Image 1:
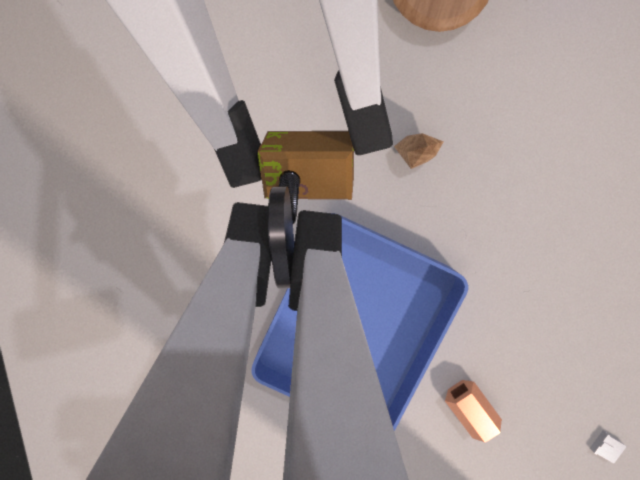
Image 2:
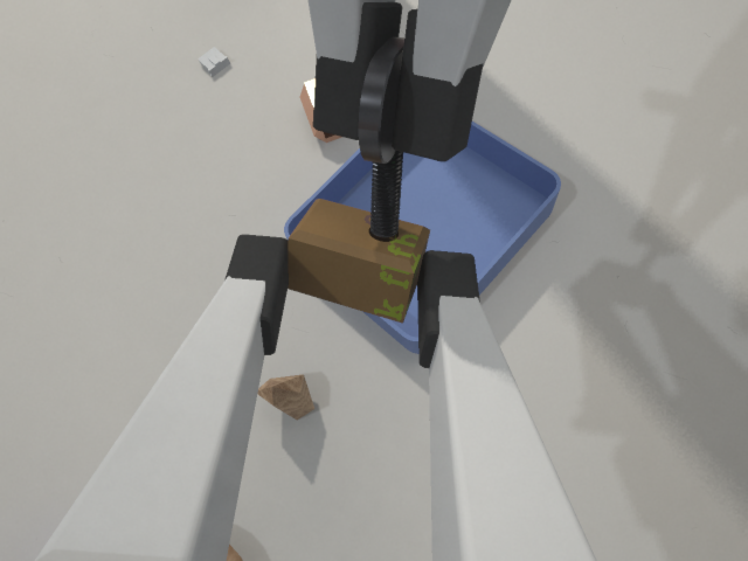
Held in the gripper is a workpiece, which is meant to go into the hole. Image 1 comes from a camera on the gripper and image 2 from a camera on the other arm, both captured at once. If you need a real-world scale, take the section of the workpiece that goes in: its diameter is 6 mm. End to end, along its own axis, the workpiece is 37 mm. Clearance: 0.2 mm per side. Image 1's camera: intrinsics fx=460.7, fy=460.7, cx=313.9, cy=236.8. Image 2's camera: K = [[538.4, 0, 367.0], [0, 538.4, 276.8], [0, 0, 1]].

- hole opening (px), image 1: (289,179)
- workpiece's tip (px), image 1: (289,181)
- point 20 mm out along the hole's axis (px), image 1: (277,218)
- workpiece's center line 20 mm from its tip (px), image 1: (284,220)
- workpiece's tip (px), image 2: (384,230)
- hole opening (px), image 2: (383,232)
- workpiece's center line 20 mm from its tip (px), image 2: (388,141)
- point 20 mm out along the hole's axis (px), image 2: (397,146)
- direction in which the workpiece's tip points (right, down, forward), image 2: [-0.02, 0.77, 0.64]
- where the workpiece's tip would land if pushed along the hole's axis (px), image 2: (384,231)
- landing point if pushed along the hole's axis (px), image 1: (289,180)
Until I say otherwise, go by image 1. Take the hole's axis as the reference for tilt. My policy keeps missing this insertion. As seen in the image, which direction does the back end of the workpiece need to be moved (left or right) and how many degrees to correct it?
Left, 5 degrees
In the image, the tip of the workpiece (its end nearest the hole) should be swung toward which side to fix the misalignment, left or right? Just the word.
right
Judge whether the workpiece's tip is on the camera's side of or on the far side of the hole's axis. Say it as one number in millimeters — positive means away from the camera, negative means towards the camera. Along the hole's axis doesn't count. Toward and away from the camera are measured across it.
0.2
